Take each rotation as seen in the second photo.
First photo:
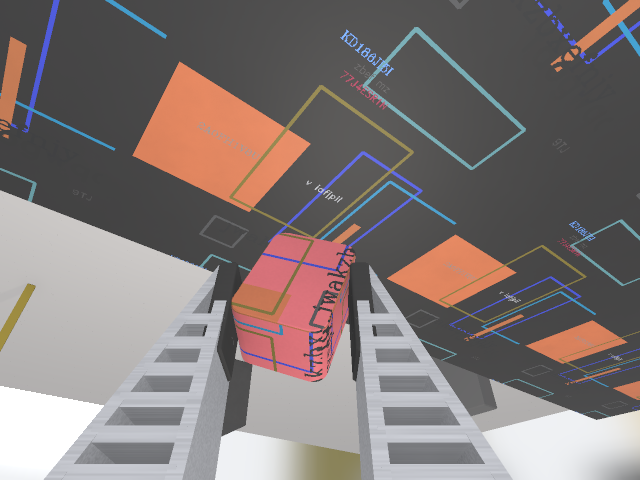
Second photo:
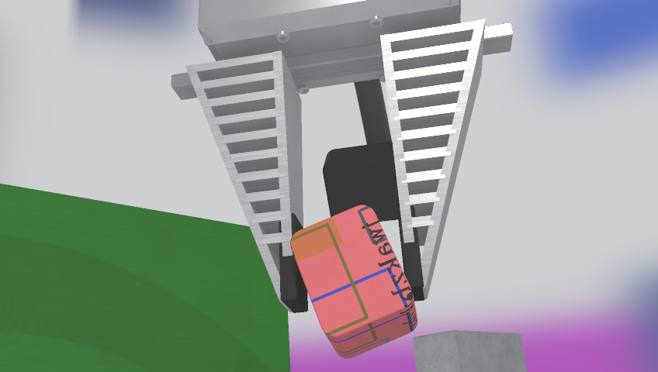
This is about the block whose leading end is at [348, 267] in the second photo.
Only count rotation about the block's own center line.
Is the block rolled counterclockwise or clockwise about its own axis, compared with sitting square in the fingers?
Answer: Counterclockwise
